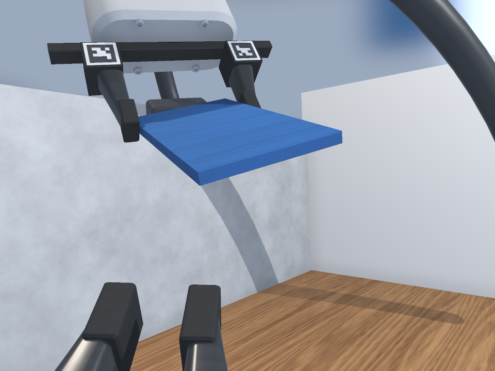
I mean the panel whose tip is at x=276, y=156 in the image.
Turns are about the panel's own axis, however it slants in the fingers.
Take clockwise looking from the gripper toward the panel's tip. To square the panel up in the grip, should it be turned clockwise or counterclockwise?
counterclockwise

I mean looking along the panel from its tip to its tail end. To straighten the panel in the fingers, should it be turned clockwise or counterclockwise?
clockwise

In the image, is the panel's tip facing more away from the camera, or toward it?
toward
